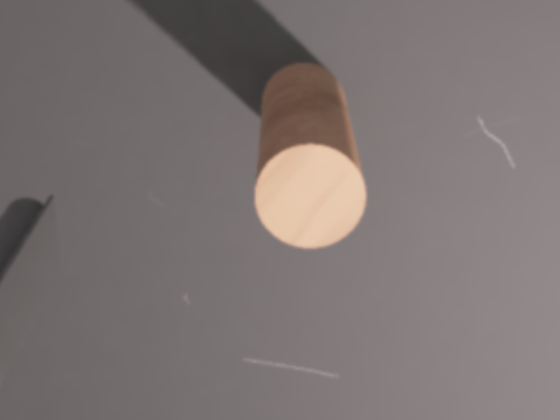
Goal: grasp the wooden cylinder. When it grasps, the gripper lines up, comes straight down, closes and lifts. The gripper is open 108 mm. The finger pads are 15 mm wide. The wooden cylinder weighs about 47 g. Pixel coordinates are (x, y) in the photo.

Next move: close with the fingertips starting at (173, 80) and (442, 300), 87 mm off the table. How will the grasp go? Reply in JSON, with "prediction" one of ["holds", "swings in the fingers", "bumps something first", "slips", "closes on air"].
{"prediction": "holds"}
